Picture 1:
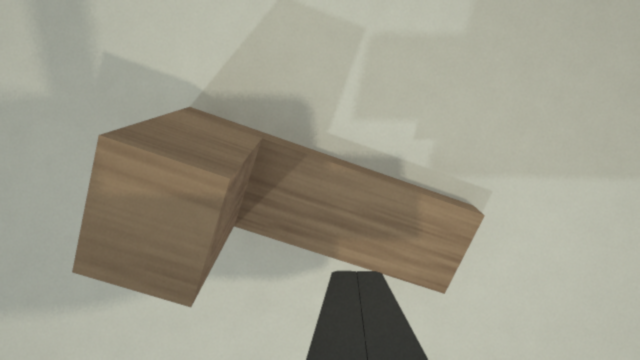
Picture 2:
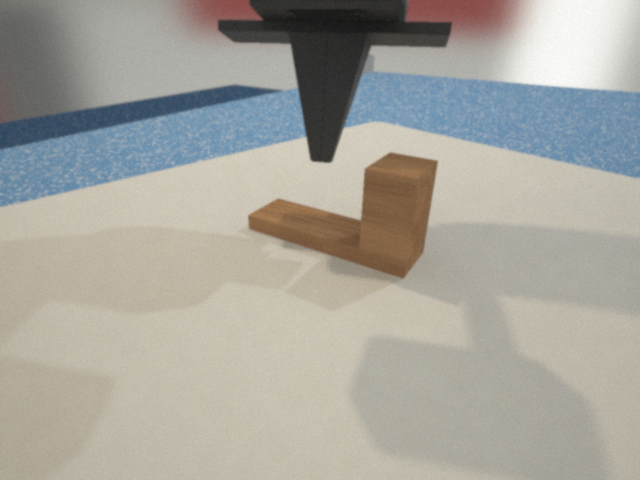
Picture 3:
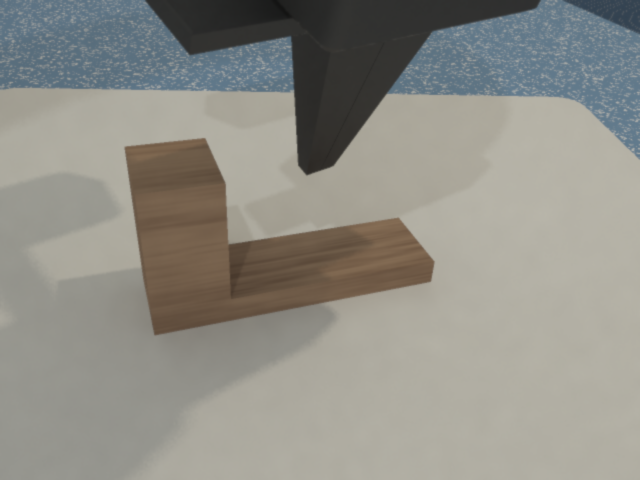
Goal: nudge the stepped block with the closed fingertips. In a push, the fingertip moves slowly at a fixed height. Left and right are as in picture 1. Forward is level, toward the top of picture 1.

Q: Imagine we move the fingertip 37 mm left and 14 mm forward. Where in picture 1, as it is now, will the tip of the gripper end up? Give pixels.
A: [200, 223]

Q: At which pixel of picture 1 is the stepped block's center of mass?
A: [256, 198]

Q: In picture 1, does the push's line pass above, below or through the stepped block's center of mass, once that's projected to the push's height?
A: Through it

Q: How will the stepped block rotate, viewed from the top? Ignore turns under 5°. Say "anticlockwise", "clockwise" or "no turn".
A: no turn
